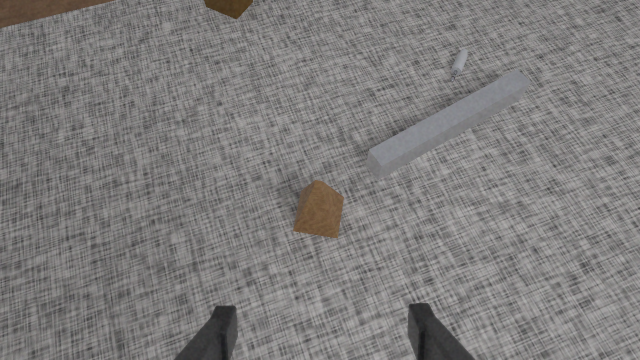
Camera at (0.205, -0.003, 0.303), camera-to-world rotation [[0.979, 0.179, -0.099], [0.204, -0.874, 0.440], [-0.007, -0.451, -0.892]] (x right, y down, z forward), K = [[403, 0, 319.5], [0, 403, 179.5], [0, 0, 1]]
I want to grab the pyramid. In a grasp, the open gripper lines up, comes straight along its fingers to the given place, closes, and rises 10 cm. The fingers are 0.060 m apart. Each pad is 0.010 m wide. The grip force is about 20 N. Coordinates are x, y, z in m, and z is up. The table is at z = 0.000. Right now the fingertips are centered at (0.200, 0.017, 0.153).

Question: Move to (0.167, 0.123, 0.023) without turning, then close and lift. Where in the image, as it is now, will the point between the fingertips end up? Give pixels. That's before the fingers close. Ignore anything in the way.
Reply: (307, 192)

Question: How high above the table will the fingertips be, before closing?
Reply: 0.023 m

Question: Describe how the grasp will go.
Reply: It's held firmly, and lifts cleanly.

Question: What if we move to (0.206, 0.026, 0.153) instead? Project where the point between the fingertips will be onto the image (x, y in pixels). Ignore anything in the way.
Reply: (342, 298)

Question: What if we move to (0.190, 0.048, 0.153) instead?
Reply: (312, 232)

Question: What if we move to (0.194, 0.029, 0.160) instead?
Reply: (312, 278)

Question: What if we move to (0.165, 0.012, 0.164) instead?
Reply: (214, 307)

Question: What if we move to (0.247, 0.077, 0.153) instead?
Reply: (464, 192)

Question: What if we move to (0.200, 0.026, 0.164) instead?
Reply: (327, 289)

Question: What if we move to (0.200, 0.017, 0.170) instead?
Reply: (322, 312)
